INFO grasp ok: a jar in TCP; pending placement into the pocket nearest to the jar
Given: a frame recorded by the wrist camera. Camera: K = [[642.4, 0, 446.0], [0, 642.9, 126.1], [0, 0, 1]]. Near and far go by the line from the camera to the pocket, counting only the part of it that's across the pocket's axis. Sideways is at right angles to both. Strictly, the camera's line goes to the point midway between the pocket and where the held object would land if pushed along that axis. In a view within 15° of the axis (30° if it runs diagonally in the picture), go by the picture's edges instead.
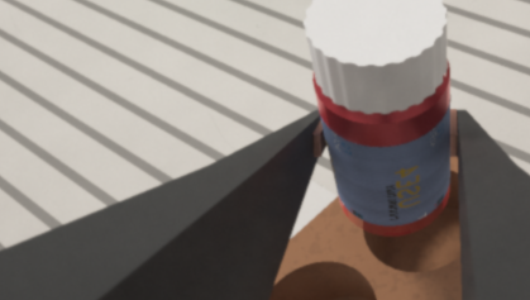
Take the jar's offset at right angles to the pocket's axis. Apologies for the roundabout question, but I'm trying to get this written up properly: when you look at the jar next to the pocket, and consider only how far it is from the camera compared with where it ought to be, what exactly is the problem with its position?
It's too far from the camera
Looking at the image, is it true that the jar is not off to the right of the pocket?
Yes
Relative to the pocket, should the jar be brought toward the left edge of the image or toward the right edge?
It should be brought toward the right edge.
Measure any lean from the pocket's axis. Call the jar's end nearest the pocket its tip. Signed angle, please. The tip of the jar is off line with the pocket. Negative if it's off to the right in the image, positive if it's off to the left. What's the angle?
10°
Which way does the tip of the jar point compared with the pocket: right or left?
Left
